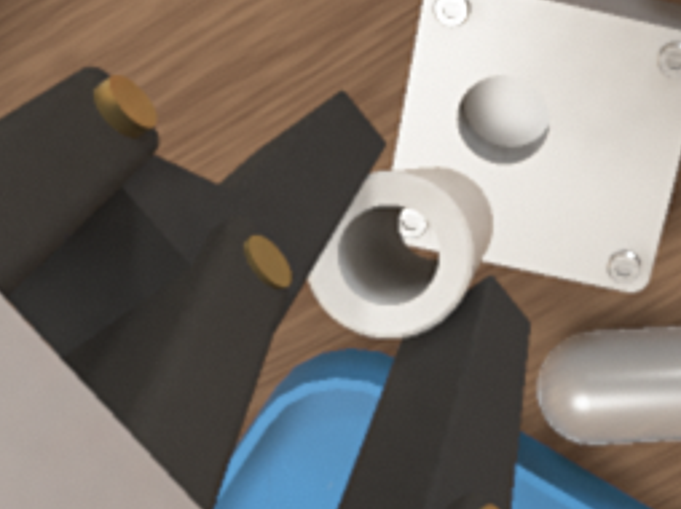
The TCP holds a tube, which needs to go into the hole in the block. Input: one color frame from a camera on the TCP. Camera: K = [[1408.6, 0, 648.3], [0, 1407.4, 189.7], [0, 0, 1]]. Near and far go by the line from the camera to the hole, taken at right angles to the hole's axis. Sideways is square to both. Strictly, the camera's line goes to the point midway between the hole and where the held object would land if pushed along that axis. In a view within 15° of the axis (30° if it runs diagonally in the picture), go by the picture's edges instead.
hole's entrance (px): x=503, y=120
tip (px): x=435, y=224
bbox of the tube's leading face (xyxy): [377, 167, 493, 281]
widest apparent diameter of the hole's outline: 94 px
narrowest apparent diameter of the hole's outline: 89 px
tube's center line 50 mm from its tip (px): x=403, y=245
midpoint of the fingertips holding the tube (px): x=395, y=241
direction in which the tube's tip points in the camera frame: [-0.08, -0.02, 1.00]
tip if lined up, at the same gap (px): x=460, y=243
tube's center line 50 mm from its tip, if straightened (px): x=373, y=376
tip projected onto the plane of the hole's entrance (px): x=484, y=104
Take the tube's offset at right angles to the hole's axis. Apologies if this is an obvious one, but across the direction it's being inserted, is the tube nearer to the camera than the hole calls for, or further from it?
nearer
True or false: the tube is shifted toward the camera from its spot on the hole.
True
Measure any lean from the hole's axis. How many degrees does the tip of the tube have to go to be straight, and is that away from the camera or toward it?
18°, toward the camera
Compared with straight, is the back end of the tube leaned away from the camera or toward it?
Toward the camera
